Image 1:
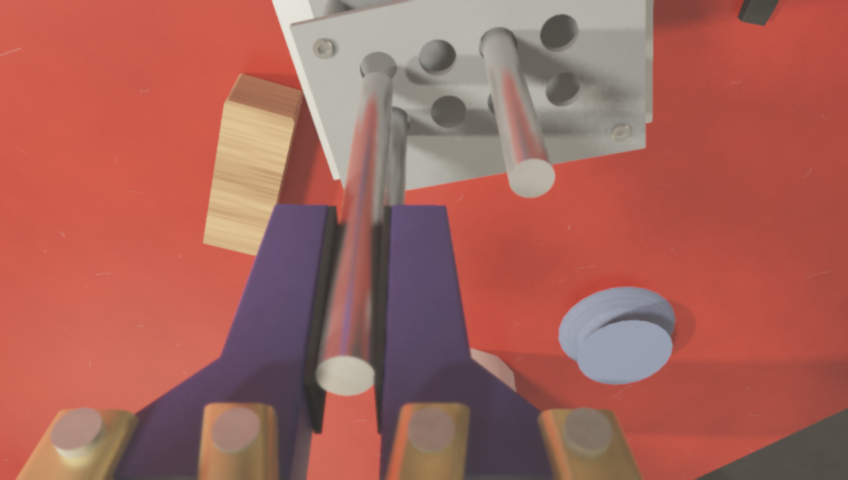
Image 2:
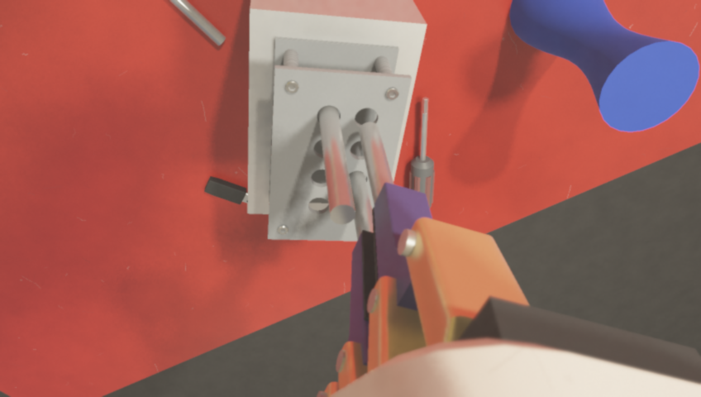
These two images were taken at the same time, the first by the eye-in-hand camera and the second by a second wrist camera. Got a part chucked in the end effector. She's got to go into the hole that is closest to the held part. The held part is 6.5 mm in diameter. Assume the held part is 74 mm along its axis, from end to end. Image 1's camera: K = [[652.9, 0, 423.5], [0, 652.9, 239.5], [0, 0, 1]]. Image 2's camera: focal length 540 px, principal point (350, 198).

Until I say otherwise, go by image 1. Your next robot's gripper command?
It's lined up and straight, so guide it straight in.
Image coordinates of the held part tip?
(376, 87)
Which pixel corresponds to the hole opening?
(378, 69)
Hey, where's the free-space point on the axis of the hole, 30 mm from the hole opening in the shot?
(370, 140)
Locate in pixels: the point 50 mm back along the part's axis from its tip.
(359, 243)
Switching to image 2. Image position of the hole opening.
(366, 118)
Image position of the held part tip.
(369, 131)
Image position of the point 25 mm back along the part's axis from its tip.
(380, 176)
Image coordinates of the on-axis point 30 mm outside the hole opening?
(379, 170)
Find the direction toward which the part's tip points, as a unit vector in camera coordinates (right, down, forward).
[-0.10, -0.61, 0.78]
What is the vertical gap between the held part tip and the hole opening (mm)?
8.2 mm
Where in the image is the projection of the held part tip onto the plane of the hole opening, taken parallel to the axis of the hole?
(365, 118)
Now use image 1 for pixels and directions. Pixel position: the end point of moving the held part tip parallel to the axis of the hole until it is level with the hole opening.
(378, 70)
